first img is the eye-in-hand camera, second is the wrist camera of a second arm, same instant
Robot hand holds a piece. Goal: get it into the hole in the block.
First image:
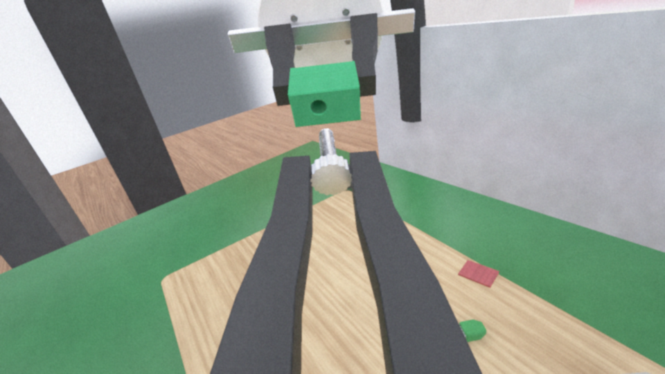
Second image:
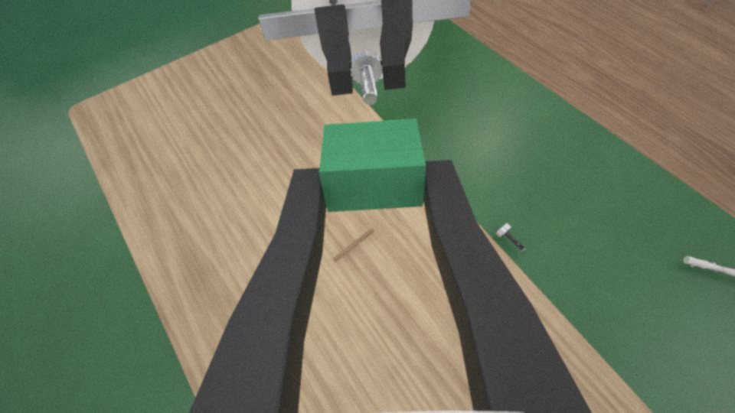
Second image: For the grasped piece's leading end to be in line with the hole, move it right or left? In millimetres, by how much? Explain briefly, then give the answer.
Tip at [370, 98], hole at [380, 138]
Gap along the axis ≈ 24.1 mm
Pushed straight in, it lands at [372, 134]
Its miss has a component of 8.2 px left
Scale that way ≈ 2.78 px/mm
Offset = 8.2 / 2.78 = 2.9 mm
=> 2.9 mm right
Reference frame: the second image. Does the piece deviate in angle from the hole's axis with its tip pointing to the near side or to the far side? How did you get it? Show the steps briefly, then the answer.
Tip at [370, 98]
20 mm back along its center line: [366, 73]
If it were straight, that would be at [369, 75]
The difference has a component of 1.8 px to the near side
At about 2.17 px/mm, that's 1.8 / 2.17 = 0.8 mm
Its back end leans asin(0.8 / 20) = 2° that way, so its tip points to the far side
=> Far side
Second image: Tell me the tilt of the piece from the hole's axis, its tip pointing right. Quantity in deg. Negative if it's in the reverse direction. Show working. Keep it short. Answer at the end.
Tip at [370, 98]
20 mm back along its center line: [366, 73]
If it were straight, that would be at [369, 75]
The difference has a component of 2.0 px left
At about 2.27 px/mm, that's 2.0 / 2.27 = 0.9 mm
Its back end leans asin(0.9 / 20) = 3° that way, so its tip points right
=> 3
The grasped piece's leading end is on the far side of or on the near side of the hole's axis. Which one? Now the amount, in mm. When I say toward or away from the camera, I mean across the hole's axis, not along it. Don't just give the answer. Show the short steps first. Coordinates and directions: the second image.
The second image: tip at [370, 98], hole at [380, 138]
The first image: tip at [325, 134], hole at [318, 107]
Let g be the gap along the axis, d the offset away from the second image's camera, and s the offset to the right in the second image
s ≈ -2.9 mm
In the second image it looks 16.1 mm out along the axis: 0.59 g - 0.81 d - 0.02 s = 16.1
In the first image it looks 10.6 mm out along the axis: 0.53 g + 0.84 d + 0.09 s = 10.6
Solving: g = 24.1 mm, d = -2.3 mm
=> 2.3 mm to the near side
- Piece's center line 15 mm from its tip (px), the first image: [328, 157]
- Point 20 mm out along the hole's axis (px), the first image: [319, 133]
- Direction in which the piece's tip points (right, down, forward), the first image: [-0.10, -0.69, 0.72]
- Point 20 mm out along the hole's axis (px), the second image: [378, 108]
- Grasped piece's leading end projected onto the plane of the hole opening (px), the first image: [324, 102]
